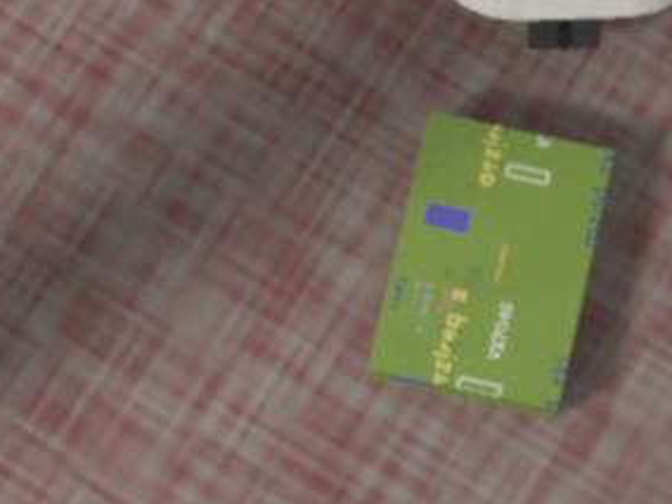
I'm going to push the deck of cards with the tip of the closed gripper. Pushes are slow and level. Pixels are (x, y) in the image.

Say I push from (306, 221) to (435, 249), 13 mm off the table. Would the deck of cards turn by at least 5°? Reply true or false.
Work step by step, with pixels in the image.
In the image, it goes mostly right.
The center of mass is at (492, 264).
The push's line passes through the center of mass.
Pushing right, through the center of mass, slides it with almost no turn.
Answer: false
